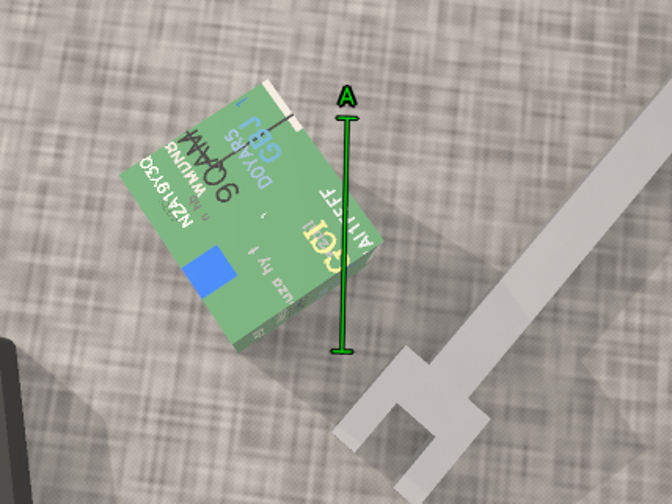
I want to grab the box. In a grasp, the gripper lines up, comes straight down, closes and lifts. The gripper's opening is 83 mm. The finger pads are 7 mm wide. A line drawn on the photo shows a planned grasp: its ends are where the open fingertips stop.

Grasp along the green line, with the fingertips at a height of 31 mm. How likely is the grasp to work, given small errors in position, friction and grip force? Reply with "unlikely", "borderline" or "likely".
unlikely
